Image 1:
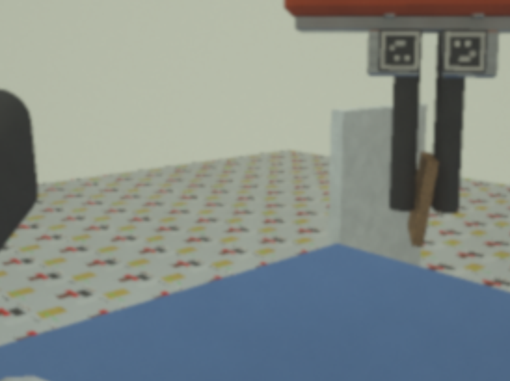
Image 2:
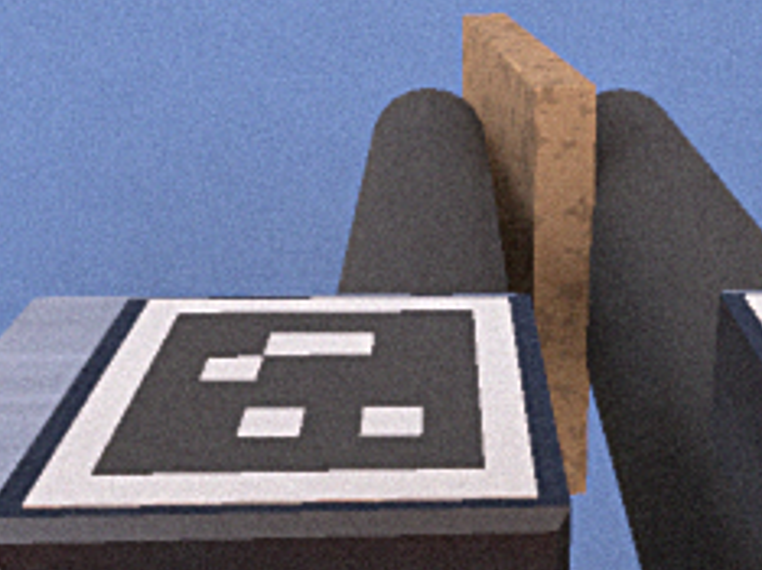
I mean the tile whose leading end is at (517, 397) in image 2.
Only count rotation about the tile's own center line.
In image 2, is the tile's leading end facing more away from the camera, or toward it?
away
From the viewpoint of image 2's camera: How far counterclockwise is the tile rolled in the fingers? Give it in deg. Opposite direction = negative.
+8
